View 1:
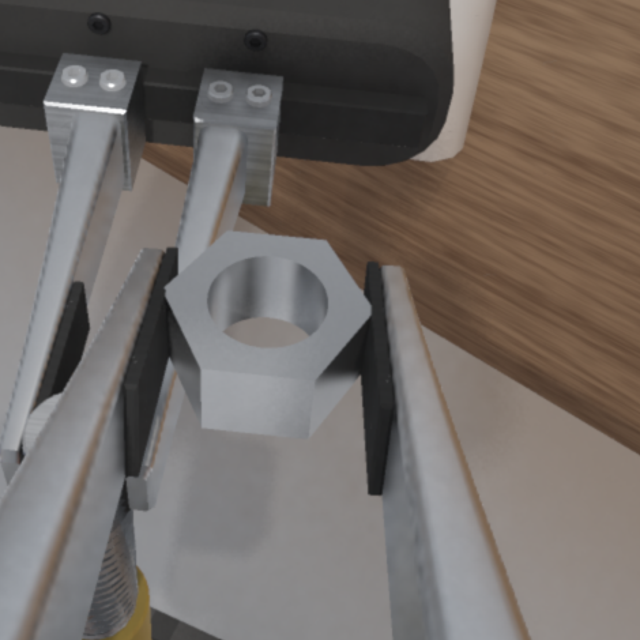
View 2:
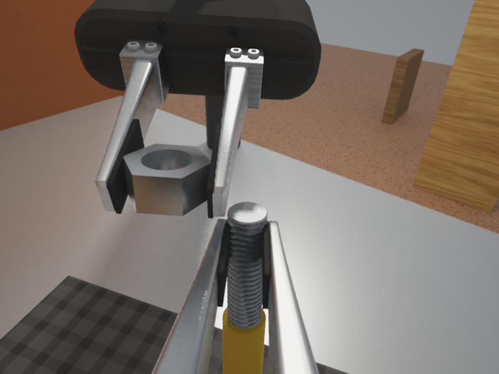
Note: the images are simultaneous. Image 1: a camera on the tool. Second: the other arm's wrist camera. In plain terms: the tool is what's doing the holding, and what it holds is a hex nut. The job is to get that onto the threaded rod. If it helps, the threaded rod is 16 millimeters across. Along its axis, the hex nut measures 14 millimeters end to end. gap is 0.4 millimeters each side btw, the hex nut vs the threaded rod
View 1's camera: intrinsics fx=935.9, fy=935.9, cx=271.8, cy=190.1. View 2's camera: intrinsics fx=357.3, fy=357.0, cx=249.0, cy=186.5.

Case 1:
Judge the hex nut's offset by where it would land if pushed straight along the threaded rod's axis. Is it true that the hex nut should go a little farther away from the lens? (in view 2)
Yes
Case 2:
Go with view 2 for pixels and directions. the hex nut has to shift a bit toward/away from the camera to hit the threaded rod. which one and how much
away, 5 mm
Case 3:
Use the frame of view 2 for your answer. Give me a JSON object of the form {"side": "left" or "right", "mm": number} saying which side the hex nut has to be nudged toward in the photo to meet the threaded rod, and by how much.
{"side": "right", "mm": 28}
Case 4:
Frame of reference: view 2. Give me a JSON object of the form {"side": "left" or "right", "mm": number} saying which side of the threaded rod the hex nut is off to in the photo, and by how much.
{"side": "left", "mm": 28}
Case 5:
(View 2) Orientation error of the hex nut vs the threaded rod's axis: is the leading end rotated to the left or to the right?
Left
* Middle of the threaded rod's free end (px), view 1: (74, 430)
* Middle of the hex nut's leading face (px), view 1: (264, 360)
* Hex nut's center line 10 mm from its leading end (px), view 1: (266, 316)
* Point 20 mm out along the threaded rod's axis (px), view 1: (63, 346)
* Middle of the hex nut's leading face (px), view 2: (169, 195)
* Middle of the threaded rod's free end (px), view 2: (247, 211)
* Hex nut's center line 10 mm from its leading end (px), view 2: (167, 169)
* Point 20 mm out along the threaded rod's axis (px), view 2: (249, 163)
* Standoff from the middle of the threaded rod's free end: 11 mm
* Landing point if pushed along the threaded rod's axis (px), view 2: (171, 221)
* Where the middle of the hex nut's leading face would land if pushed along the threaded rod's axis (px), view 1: (260, 404)
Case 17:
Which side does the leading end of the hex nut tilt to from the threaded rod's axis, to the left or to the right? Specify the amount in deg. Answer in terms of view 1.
Right, 1.6°
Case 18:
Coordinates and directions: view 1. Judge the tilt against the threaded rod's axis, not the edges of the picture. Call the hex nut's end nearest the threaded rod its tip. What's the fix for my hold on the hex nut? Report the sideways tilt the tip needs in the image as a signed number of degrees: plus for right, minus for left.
-1.6°
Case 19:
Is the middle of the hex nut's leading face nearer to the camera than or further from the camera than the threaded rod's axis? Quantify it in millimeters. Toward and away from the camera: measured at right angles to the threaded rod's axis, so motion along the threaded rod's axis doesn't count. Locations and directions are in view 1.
Further, 4 mm
